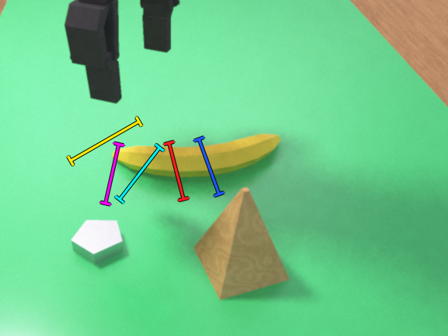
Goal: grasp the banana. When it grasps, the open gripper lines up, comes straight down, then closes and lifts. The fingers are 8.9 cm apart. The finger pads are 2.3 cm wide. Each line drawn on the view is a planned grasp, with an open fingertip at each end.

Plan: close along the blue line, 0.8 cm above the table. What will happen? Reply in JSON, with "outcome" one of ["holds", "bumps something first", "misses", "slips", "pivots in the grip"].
{"outcome": "holds"}
